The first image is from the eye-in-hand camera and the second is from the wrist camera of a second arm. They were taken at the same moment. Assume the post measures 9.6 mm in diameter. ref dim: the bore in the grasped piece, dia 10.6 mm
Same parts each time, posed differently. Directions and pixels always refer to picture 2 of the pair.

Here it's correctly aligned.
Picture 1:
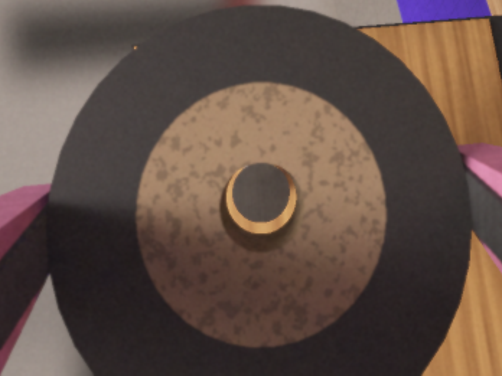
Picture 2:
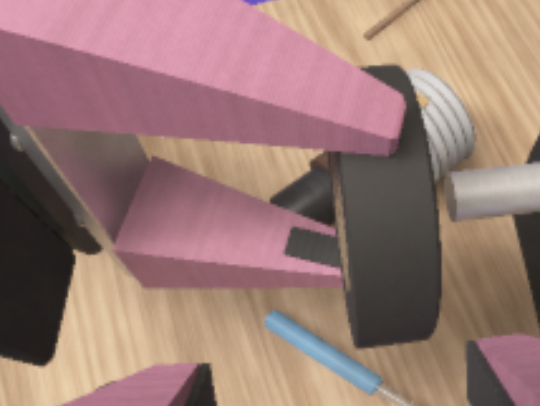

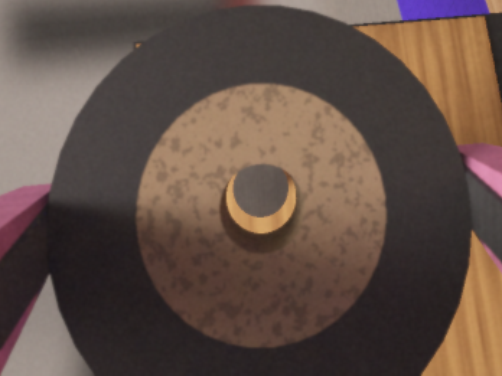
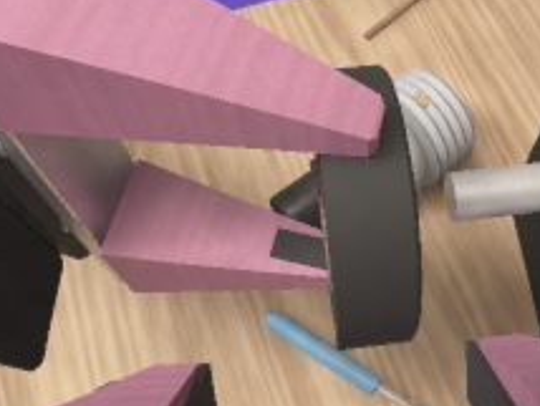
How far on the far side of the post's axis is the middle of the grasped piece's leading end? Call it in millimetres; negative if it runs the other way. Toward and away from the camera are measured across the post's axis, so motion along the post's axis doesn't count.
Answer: +0.1

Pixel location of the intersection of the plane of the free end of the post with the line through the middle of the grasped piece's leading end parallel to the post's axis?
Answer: (450, 196)

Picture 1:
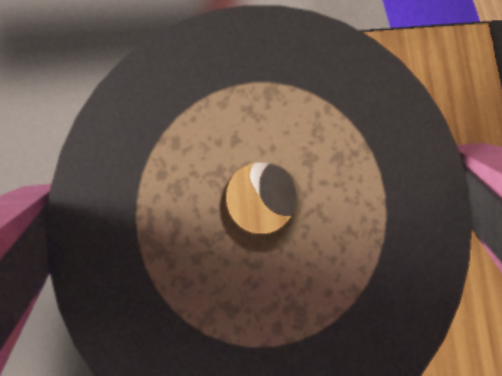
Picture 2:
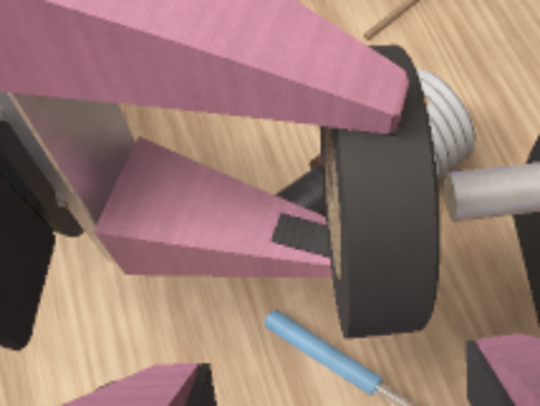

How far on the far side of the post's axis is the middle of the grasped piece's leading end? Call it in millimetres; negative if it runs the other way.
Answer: -4.1

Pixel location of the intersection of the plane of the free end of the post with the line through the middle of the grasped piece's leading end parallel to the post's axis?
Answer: (453, 183)

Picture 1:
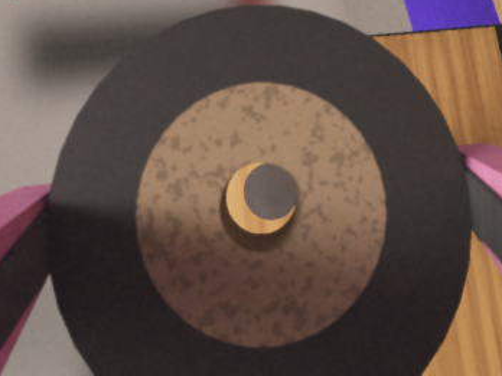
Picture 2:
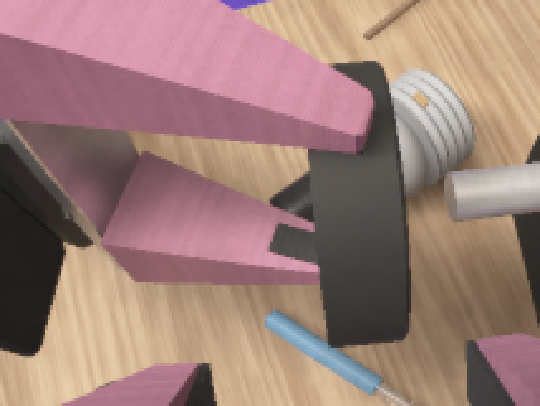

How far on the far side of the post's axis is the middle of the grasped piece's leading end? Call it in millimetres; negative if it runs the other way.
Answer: -1.3

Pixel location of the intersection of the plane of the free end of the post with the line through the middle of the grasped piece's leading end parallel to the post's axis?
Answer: (451, 193)

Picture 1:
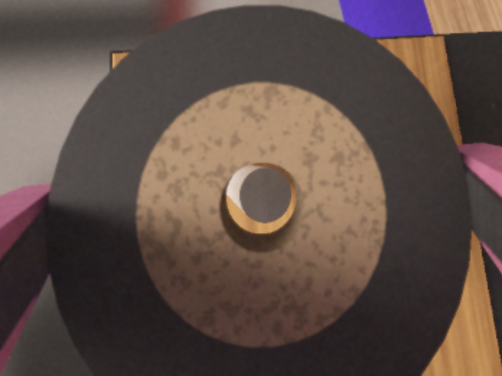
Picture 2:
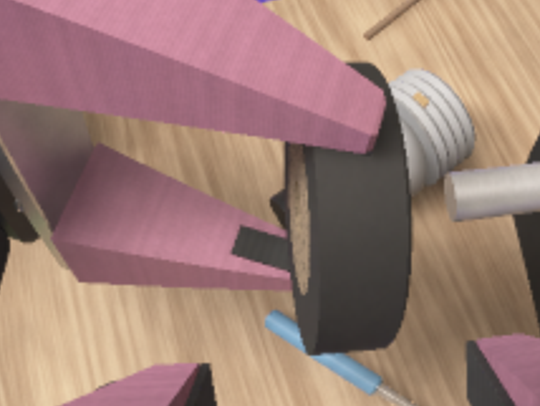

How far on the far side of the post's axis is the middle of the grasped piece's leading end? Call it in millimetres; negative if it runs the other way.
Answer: -3.2

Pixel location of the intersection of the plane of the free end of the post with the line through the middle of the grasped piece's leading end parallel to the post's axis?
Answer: (453, 196)

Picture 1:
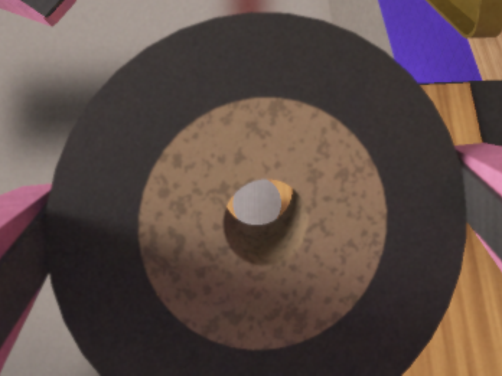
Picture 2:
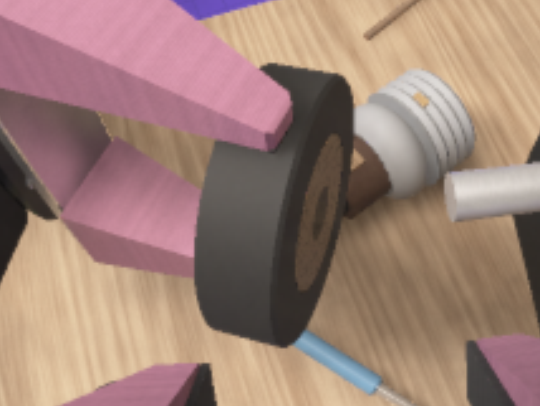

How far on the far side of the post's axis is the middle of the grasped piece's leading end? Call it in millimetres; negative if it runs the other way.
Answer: +0.2

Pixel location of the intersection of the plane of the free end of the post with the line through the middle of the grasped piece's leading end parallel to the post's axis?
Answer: (450, 198)
